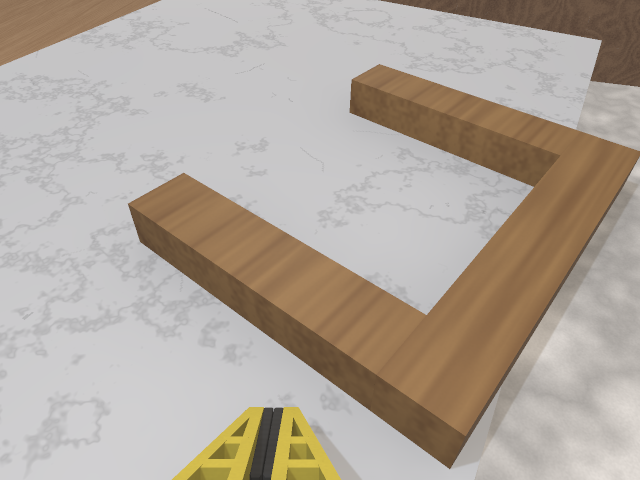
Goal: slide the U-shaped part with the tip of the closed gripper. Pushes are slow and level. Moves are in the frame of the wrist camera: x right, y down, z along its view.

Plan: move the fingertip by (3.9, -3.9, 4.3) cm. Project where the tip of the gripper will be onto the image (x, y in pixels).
(397, 260)

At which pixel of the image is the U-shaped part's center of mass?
(436, 211)

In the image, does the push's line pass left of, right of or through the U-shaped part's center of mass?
Through it

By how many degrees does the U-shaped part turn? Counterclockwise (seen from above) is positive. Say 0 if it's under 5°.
0
